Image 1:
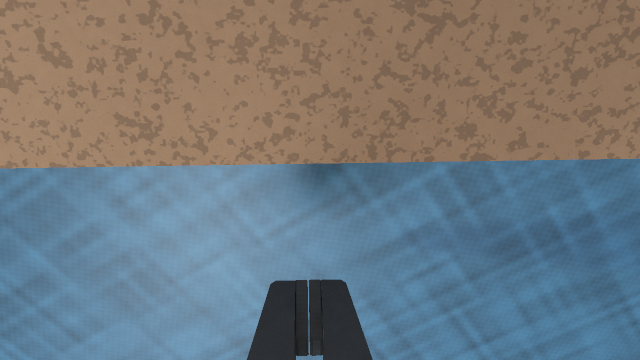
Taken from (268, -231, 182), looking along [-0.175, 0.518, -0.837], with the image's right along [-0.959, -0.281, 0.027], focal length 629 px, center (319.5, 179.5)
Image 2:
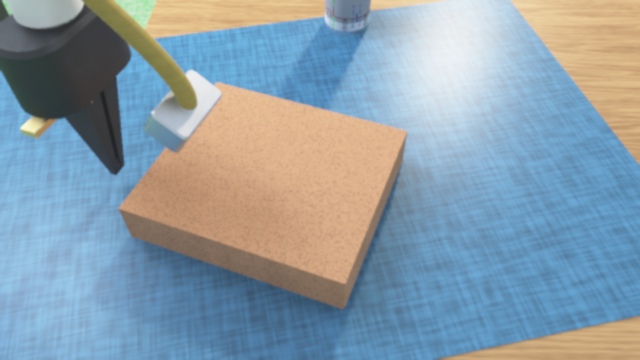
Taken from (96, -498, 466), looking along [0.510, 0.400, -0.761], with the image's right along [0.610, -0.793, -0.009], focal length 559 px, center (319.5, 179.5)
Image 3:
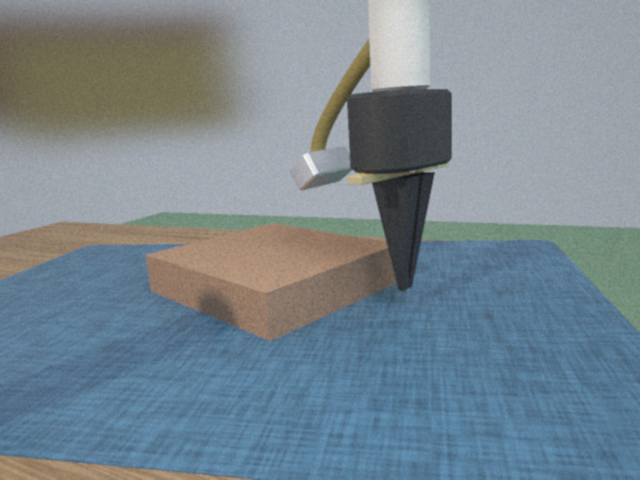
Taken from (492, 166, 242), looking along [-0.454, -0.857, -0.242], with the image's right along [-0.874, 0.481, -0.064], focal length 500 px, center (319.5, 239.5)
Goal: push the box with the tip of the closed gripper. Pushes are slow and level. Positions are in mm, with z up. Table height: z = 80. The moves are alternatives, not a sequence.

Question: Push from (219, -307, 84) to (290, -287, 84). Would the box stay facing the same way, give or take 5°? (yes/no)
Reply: yes

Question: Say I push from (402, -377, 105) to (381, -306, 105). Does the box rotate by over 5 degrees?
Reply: Yes

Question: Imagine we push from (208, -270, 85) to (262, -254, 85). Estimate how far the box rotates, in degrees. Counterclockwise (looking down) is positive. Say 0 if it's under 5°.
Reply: -9

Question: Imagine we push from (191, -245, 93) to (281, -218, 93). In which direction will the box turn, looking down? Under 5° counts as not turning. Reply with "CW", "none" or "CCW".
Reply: CW
